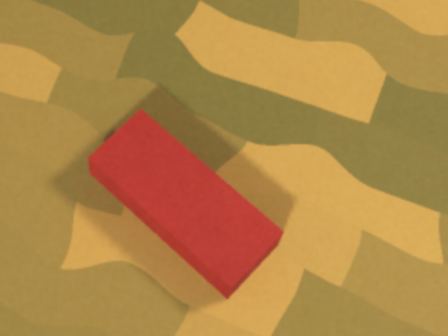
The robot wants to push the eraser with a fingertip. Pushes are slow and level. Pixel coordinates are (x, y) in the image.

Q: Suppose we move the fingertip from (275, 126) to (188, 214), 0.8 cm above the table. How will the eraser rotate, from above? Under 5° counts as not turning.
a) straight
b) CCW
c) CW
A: c
